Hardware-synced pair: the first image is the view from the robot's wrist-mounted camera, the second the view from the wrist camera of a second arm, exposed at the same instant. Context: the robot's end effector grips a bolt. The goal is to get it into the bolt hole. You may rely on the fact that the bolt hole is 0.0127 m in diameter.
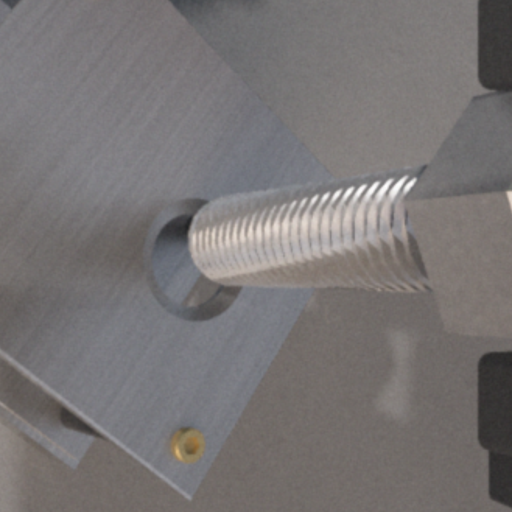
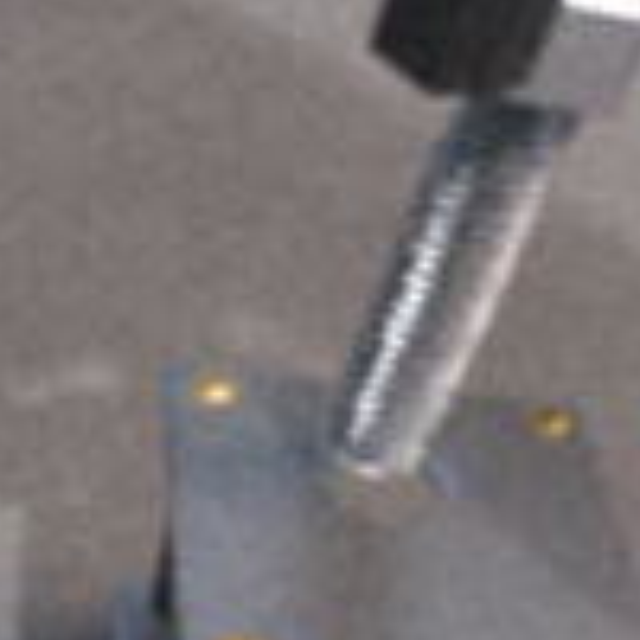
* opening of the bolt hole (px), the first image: (196, 259)
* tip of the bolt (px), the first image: (227, 240)
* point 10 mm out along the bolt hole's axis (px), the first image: (239, 256)
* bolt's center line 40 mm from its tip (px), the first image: (424, 229)
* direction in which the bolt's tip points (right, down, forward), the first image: [-0.38, 0.00, 0.92]
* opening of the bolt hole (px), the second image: (388, 476)
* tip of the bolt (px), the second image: (367, 443)
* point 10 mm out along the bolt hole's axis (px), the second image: (407, 406)
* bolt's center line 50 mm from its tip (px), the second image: (538, 66)
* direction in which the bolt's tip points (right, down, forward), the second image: [-0.17, 0.73, 0.67]
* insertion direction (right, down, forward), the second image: [-0.07, 0.80, 0.60]
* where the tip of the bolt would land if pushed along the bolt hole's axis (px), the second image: (360, 471)
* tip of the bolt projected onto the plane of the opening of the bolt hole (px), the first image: (210, 242)

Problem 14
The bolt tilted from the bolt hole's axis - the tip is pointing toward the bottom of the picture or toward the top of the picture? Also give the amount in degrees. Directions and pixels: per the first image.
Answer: up, 1°

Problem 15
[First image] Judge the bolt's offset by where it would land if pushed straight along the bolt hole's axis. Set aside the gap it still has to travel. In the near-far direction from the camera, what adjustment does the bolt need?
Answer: Move it nearer the camera.

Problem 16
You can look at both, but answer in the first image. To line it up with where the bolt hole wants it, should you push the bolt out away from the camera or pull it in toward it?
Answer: Pull in

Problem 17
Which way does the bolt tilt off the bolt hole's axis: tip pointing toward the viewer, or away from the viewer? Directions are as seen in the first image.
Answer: away
